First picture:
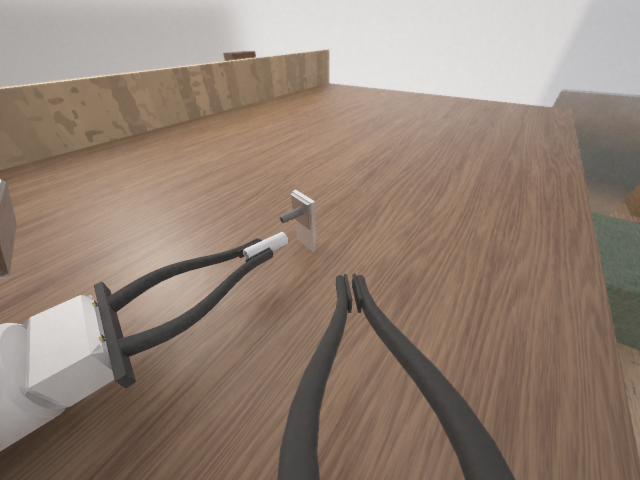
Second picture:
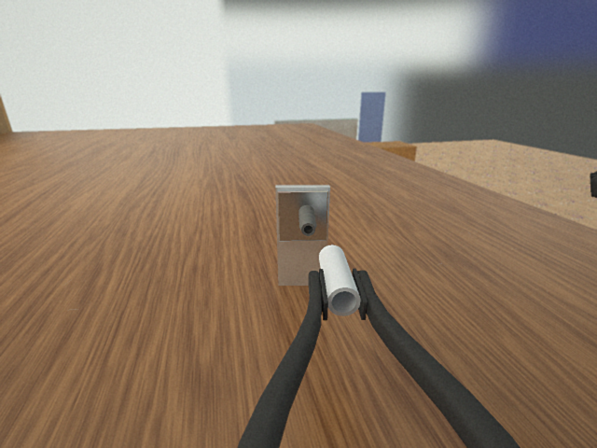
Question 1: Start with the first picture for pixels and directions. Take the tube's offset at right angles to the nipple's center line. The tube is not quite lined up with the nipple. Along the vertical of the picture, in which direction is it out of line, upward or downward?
Downward
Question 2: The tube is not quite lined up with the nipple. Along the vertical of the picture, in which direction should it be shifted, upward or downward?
Upward
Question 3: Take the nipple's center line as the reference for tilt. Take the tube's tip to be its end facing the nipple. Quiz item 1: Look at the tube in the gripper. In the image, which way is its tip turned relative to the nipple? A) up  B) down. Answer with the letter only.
B
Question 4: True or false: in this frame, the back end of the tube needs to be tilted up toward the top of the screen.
False
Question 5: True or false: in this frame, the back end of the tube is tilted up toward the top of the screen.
True
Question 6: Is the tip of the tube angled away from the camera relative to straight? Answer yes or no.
yes
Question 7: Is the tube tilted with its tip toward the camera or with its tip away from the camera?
It's tilted 3° with its tip away from the camera.
